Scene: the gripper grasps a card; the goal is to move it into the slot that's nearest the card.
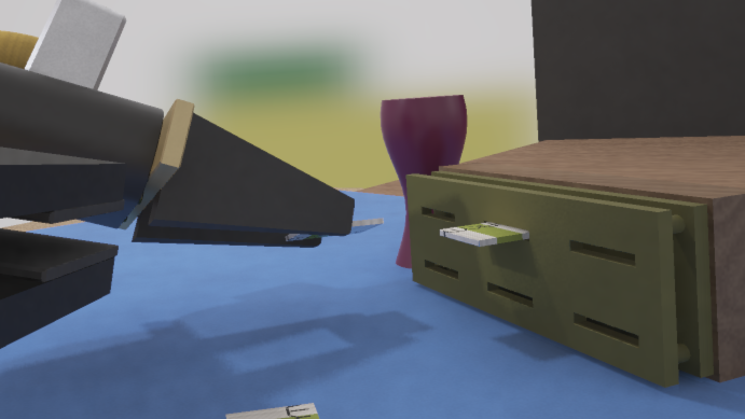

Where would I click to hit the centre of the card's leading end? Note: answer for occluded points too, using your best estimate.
[371, 225]

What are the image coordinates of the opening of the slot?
[437, 214]

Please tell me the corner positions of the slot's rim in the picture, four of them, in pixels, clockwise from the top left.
[421, 206], [454, 214], [454, 222], [421, 214]

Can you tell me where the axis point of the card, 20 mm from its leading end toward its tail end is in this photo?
[323, 230]

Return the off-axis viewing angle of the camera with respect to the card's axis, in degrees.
66

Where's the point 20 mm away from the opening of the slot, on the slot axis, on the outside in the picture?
[393, 220]

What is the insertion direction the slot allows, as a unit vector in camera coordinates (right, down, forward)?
[0.93, -0.09, 0.35]

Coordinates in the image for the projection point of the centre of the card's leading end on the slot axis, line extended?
[370, 224]

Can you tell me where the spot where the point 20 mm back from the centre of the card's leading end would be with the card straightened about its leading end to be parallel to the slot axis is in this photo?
[324, 232]

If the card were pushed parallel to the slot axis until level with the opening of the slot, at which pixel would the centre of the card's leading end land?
[438, 216]

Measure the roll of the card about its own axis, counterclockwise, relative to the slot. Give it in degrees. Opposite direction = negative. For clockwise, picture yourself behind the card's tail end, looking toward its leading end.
18
